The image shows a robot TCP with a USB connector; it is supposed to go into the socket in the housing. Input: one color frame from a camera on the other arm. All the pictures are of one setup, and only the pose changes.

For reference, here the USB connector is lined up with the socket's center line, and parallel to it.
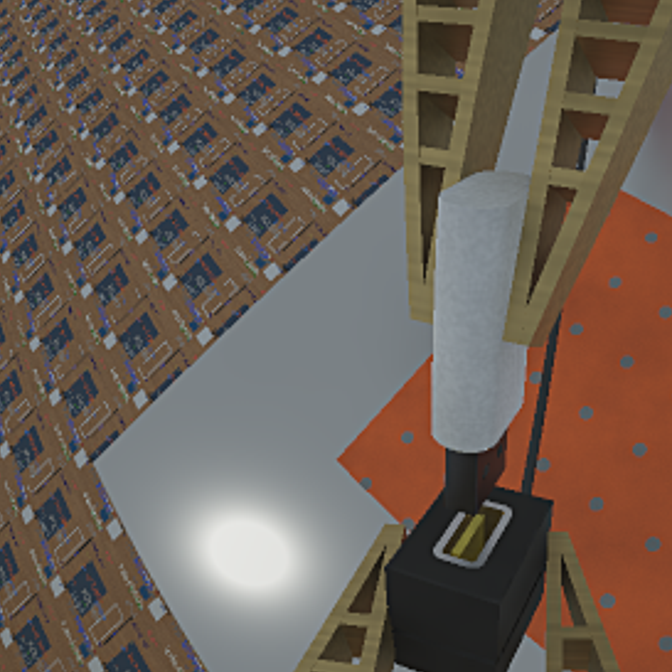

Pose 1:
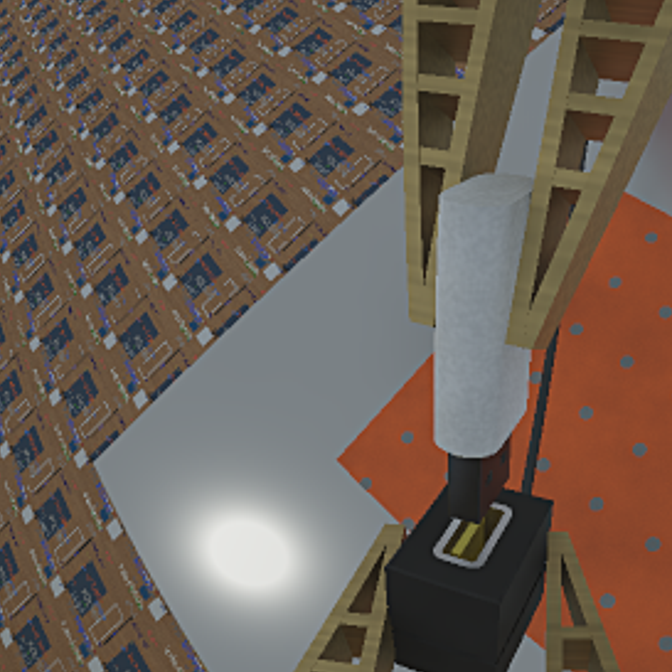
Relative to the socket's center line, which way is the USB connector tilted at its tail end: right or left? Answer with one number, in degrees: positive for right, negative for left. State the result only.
-1
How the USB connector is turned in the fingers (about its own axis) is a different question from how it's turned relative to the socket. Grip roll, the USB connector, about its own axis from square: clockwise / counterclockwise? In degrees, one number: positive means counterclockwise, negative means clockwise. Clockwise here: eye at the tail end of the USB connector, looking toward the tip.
0
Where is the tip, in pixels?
(479, 497)

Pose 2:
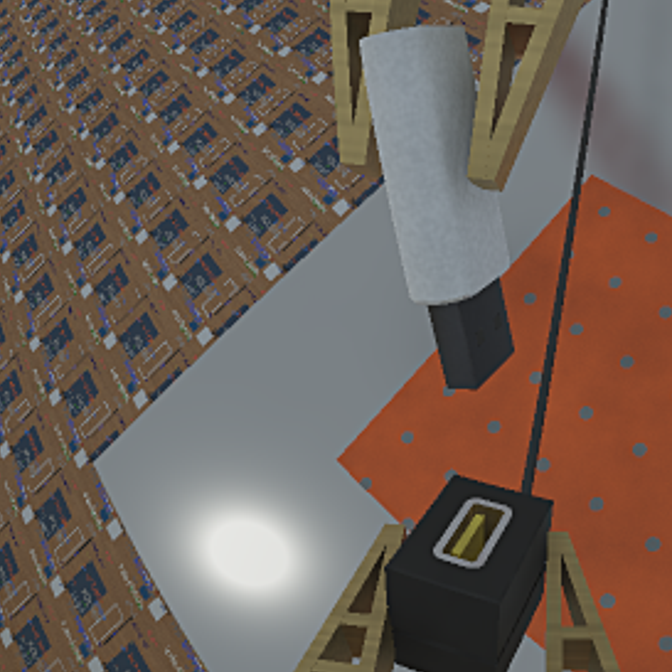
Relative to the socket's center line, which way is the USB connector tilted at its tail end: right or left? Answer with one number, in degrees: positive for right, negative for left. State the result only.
-15
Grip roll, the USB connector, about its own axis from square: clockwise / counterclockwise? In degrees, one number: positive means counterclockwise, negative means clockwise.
-14
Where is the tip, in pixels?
(482, 370)

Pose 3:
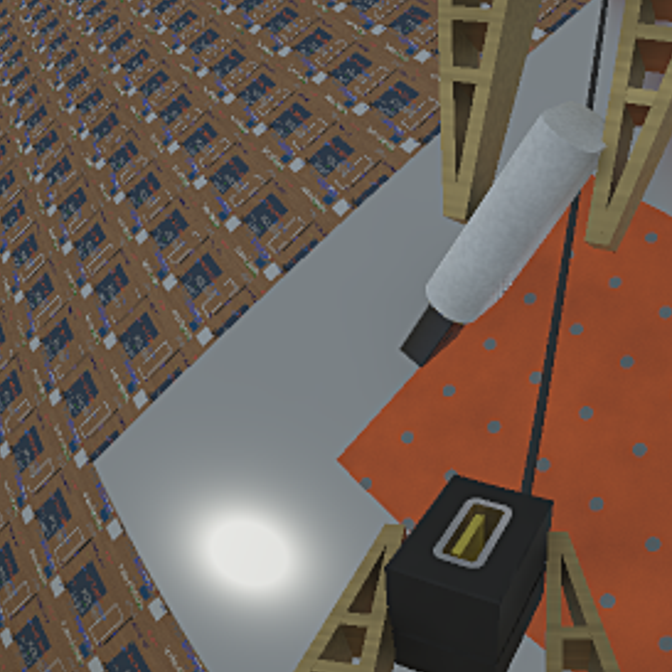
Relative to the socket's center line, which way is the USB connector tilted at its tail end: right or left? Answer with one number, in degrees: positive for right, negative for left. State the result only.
+26
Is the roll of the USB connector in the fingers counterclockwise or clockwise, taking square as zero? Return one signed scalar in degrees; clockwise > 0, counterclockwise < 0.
+4
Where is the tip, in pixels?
(428, 343)

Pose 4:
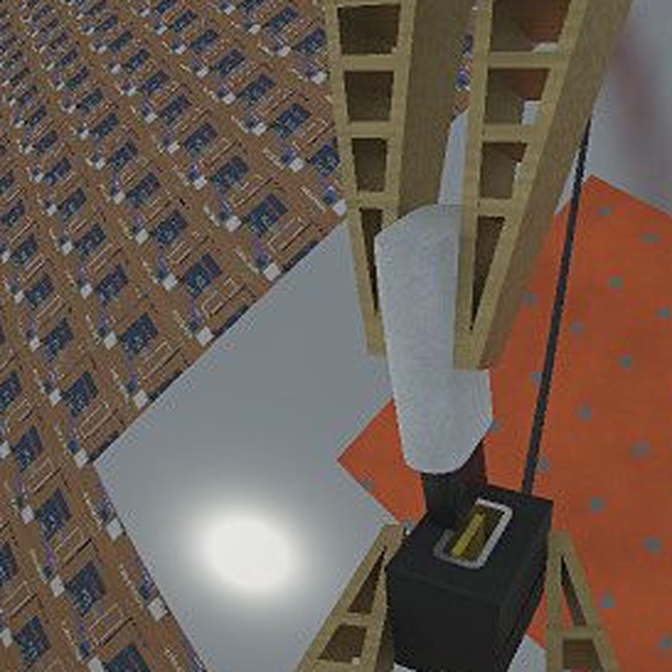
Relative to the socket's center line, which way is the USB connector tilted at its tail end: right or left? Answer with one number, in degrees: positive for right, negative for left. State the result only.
-7
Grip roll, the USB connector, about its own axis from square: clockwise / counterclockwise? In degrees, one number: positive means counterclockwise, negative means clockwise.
0
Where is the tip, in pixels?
(459, 504)

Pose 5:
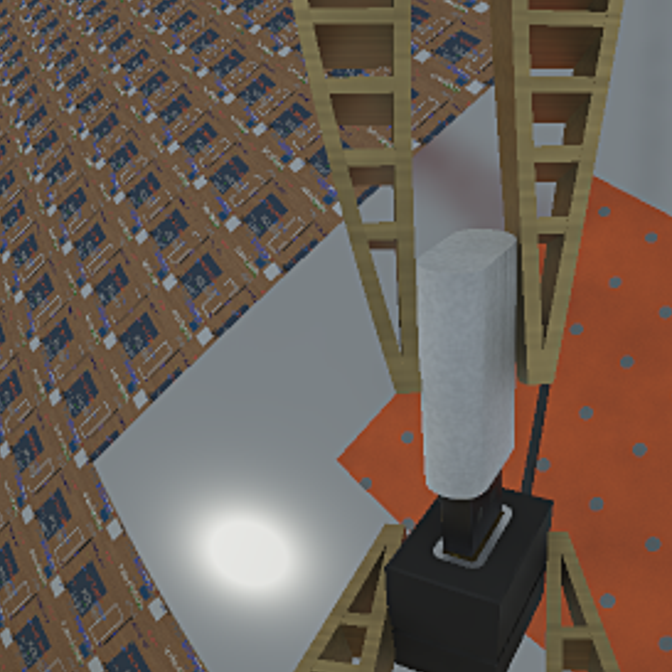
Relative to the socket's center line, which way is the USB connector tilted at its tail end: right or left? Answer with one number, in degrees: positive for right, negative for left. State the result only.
-3
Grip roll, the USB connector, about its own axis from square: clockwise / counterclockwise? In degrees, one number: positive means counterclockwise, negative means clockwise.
-31
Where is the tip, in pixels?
(473, 529)
